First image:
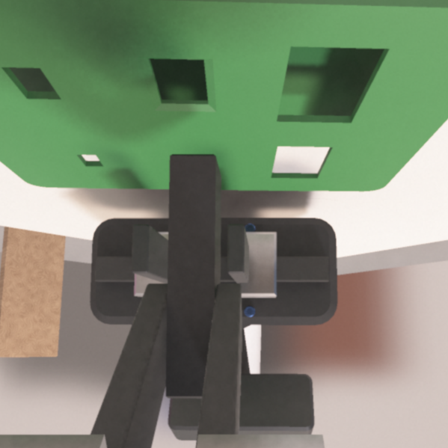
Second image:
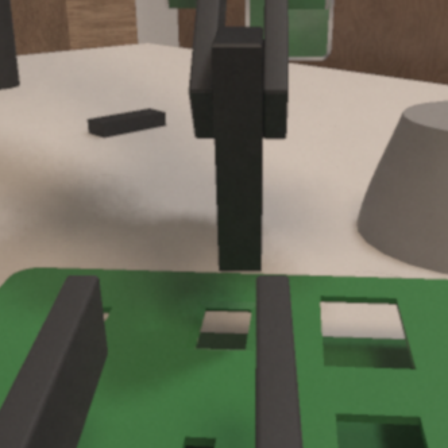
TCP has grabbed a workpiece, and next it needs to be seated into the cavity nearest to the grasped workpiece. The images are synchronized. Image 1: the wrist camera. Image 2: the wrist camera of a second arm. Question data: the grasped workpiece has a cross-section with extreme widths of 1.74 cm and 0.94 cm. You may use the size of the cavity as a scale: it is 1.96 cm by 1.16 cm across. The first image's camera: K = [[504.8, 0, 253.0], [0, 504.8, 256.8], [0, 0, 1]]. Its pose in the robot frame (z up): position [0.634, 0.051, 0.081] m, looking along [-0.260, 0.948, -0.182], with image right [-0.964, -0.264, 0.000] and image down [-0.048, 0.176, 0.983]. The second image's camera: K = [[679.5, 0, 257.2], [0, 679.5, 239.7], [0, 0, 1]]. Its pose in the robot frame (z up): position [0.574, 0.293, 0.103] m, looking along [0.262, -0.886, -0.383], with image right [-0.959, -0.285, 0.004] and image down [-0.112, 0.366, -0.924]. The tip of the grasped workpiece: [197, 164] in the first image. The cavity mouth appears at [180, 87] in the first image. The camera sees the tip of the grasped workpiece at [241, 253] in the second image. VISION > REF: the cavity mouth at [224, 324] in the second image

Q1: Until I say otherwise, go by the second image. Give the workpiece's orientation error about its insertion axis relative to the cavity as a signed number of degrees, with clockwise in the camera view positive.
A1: -2.3°
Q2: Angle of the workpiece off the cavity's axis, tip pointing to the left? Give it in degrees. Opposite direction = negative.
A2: -0.5
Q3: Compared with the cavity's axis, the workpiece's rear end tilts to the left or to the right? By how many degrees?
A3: left, 0.5 deg
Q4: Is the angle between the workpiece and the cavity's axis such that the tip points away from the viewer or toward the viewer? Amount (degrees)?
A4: away, 5.7 deg
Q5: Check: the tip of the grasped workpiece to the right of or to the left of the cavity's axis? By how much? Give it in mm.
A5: right, 4.2 mm
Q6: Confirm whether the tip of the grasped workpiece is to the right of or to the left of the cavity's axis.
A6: right
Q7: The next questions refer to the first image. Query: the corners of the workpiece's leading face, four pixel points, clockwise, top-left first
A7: [172, 154], [213, 154], [219, 174], [183, 173]
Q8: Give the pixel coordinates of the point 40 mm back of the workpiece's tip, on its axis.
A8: [195, 347]
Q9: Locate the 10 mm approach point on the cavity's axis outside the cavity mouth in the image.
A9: [179, 128]
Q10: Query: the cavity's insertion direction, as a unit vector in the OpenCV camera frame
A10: [0.00, -0.98, 0.18]
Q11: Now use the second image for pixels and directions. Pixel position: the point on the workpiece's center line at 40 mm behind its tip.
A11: [239, 80]
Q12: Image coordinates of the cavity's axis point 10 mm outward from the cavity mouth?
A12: [224, 287]
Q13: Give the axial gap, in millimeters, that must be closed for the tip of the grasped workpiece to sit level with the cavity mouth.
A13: 18.6 mm
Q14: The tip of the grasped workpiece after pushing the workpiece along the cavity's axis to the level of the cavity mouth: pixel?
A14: [242, 324]
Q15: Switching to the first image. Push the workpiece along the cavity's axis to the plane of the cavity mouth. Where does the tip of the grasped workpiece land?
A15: [199, 87]
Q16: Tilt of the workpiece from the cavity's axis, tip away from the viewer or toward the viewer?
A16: toward
